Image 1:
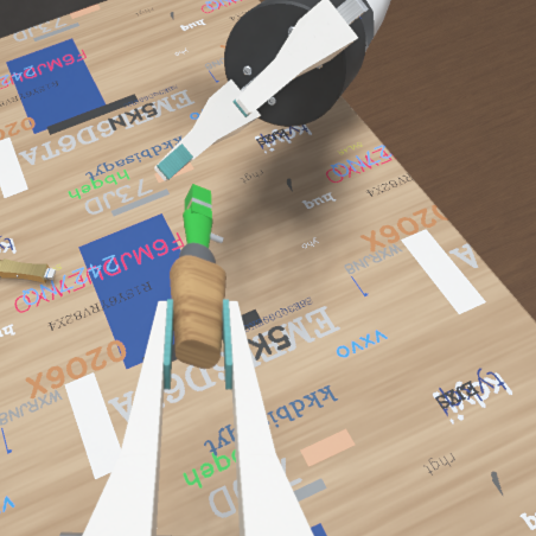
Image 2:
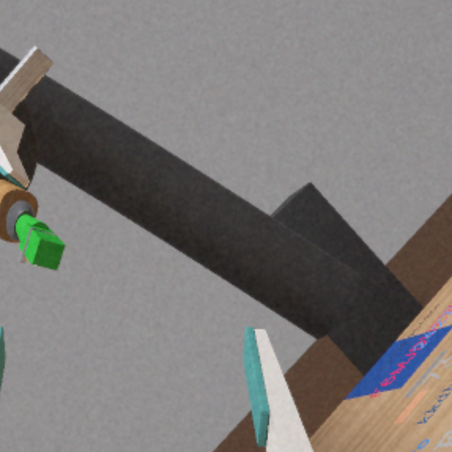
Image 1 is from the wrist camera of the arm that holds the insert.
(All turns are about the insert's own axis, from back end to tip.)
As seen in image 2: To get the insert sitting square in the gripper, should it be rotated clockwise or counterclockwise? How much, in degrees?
Clockwise, 24°
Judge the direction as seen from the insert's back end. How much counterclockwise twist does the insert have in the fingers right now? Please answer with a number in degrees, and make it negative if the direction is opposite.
-24
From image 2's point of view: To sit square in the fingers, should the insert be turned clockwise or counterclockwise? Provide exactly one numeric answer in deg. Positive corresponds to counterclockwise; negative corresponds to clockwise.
-24
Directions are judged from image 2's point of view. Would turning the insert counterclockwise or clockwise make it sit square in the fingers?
Clockwise
